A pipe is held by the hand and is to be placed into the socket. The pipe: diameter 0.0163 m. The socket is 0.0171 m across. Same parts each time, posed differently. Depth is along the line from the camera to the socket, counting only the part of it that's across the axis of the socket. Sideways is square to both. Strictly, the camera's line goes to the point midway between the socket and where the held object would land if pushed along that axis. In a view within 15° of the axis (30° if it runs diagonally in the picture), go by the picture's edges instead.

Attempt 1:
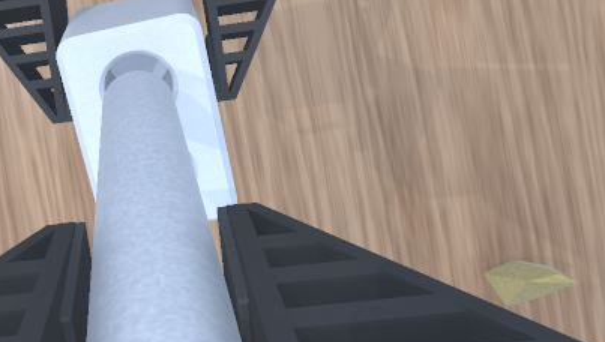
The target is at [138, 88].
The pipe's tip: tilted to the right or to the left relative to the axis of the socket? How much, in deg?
2° left

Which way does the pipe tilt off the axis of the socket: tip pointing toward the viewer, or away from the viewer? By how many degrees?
3° away

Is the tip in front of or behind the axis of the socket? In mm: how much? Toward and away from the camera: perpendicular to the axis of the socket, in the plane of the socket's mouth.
0.4 mm in front
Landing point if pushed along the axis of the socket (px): [138, 86]

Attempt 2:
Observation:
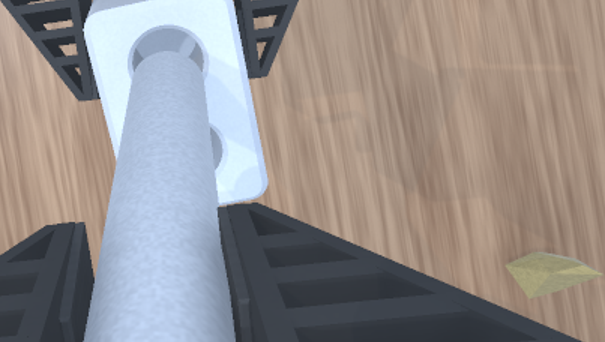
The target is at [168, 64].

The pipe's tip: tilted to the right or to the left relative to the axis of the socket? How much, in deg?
3° right

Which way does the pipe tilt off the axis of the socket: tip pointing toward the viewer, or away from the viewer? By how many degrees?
1° toward

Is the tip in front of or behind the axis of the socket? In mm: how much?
1.6 mm behind
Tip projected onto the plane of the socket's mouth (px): [166, 70]

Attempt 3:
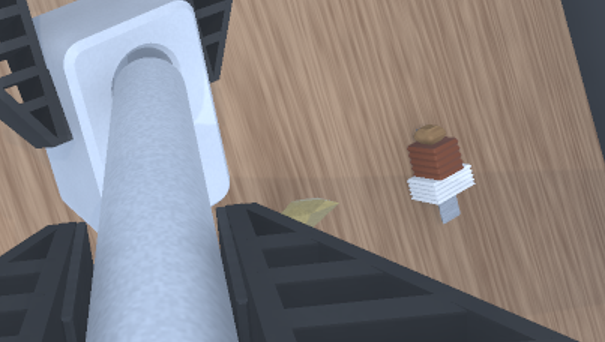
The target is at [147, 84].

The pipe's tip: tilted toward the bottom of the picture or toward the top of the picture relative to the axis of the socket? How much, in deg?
18° up

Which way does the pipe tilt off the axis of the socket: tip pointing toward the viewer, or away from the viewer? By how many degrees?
27° away

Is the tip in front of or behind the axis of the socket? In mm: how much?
1.9 mm in front
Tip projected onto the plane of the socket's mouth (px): [139, 87]

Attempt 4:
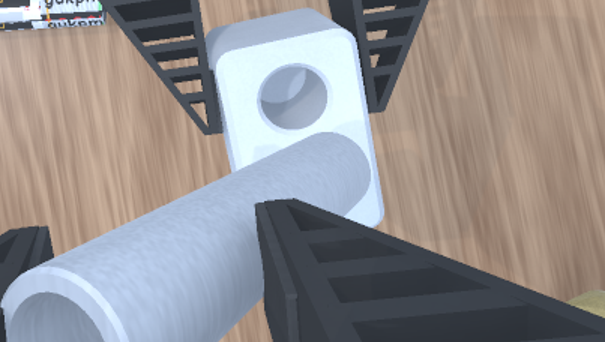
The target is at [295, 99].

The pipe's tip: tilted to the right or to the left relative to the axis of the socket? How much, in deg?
31° right

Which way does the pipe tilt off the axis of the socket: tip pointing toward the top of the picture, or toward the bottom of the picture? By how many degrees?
10° down

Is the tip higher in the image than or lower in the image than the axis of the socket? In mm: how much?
5.9 mm lower
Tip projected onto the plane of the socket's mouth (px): [296, 121]

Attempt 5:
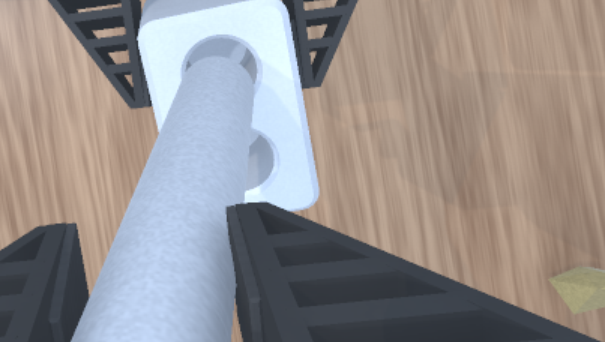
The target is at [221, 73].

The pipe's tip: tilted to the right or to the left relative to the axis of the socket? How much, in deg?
9° right
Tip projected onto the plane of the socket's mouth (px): [213, 73]

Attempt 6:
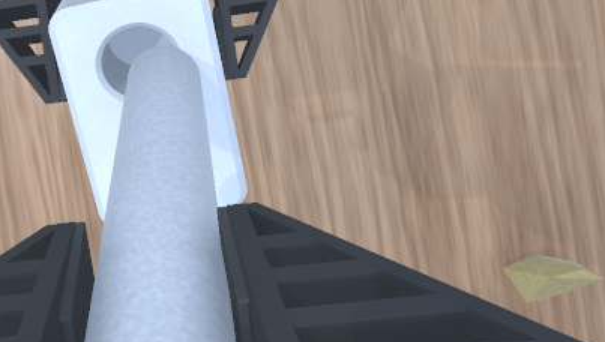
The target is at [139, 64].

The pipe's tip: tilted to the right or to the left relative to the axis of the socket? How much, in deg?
2° right

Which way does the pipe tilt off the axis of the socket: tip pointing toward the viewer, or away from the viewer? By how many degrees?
2° toward

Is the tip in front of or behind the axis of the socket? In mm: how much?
3.6 mm behind
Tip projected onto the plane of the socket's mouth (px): [163, 79]

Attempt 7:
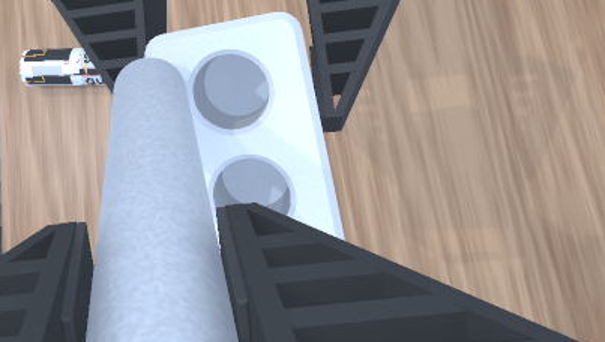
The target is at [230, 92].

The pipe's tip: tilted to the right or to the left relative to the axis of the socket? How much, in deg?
12° left

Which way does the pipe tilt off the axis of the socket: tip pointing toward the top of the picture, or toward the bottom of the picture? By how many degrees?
15° up

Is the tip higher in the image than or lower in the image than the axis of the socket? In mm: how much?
0.1 mm higher
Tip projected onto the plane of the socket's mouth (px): [153, 89]

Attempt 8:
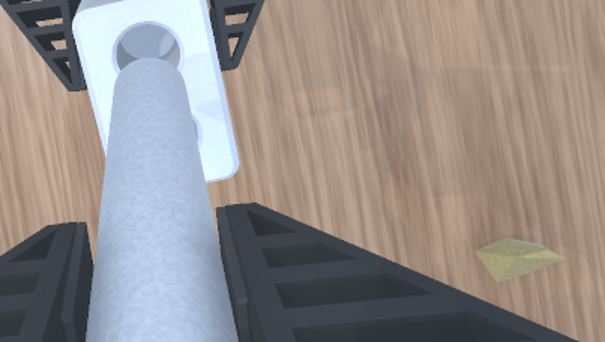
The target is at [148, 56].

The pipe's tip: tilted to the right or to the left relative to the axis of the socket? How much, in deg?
0°

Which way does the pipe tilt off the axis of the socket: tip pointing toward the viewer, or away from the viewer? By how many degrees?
0°

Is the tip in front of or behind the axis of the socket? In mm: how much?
0.0 mm
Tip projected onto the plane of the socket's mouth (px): [148, 56]
